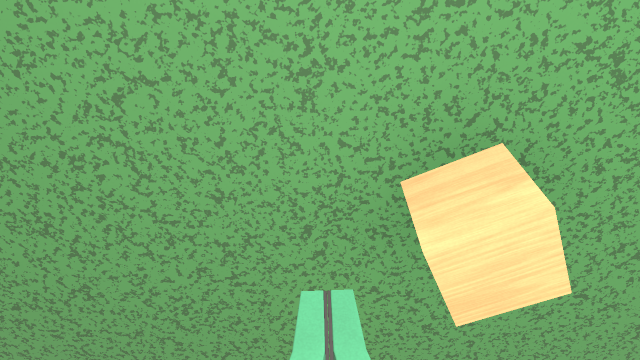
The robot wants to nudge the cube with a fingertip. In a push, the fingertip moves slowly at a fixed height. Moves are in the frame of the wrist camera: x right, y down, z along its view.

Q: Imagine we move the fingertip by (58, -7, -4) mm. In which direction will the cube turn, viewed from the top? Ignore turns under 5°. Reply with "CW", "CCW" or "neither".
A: CCW

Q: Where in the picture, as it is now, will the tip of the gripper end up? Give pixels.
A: (506, 281)

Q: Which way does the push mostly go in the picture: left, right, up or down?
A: right

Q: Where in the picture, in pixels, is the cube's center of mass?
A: (479, 233)

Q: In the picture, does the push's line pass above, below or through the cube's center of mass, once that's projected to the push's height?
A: Below it
